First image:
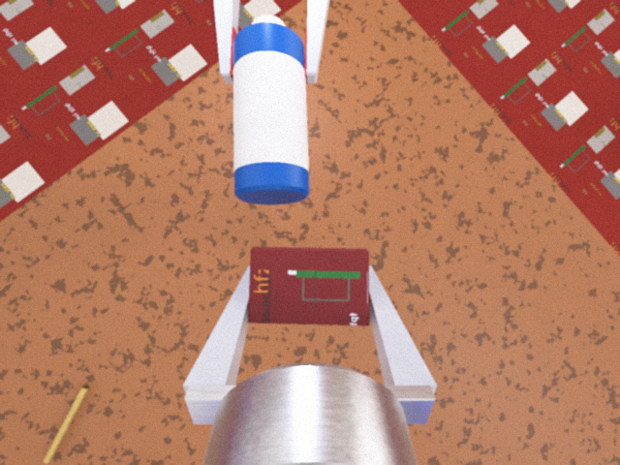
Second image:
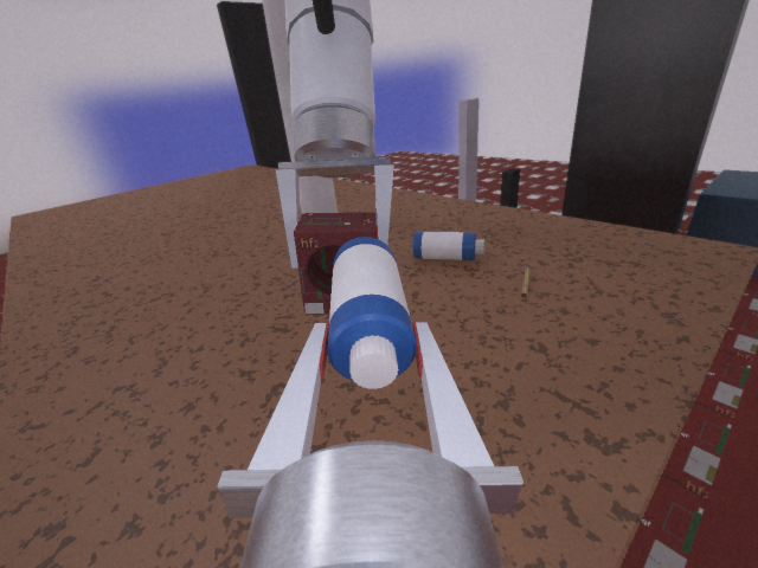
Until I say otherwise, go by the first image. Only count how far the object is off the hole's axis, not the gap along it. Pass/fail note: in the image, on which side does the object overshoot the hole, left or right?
Left
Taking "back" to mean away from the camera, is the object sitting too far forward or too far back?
too far forward
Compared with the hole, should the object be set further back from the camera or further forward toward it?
Further back
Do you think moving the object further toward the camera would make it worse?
Yes
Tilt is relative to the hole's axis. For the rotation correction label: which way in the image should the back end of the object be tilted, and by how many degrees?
Right, 3.1°
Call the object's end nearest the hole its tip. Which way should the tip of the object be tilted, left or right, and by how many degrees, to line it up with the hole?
Left, 3.1 degrees
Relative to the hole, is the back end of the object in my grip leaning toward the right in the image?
No
